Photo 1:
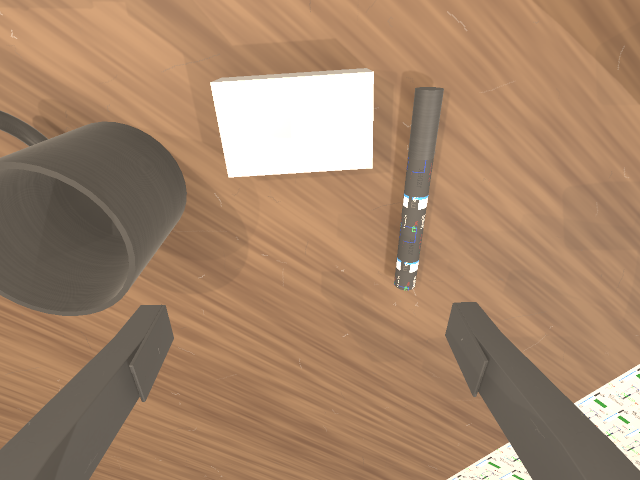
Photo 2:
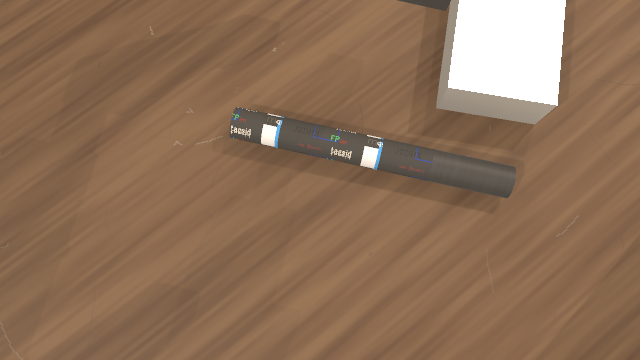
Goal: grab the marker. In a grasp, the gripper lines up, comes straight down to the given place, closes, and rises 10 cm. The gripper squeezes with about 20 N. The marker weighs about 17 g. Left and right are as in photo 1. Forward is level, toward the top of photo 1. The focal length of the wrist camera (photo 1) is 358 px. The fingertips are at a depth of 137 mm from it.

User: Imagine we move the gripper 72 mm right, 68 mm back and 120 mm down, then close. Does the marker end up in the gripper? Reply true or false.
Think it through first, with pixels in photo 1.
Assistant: Open fingertips: [336, 280] and [472, 279]
Their height above the table: 7 mm
Way in: clear.
The fingers overlap it by 9 mm from their tips.
Width at the pads: 15 mm
Once gripped, the pads press on it head-on.
Weight: about 17 g
Center of mass: [415, 199], 66 mm horizontally from the middle of where it's gripped
The pads can hold that.
Answer: true

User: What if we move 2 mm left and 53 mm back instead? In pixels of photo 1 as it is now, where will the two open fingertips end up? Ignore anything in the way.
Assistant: [189, 412] and [423, 408]

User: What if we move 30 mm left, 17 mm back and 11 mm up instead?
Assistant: [88, 378] and [373, 374]

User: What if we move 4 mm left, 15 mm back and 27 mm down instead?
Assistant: [188, 307] and [415, 305]

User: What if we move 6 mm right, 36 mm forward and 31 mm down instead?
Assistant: [194, 200] and [453, 200]

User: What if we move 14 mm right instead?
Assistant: [208, 321] and [485, 318]

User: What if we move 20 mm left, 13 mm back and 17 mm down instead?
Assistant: [144, 317] and [386, 315]

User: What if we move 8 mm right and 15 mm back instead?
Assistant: [198, 351] and [461, 347]

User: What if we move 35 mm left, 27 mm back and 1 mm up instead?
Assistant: [97, 374] and [354, 370]
